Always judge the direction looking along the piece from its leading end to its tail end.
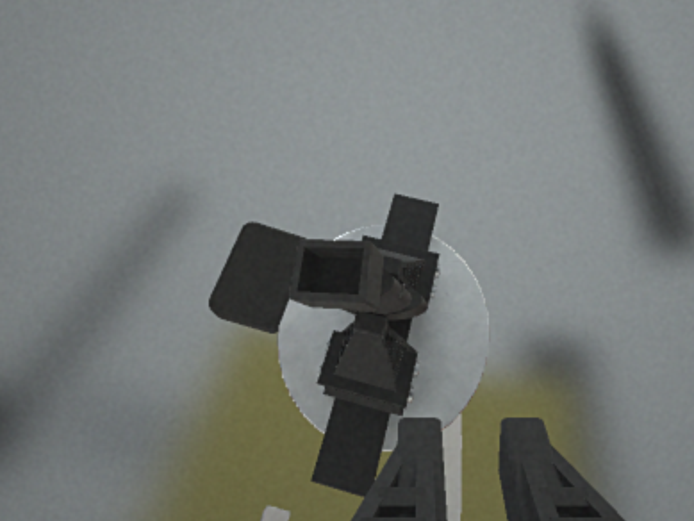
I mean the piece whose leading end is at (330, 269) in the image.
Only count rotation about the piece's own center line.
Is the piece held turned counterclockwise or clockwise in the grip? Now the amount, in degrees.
counterclockwise, 9°
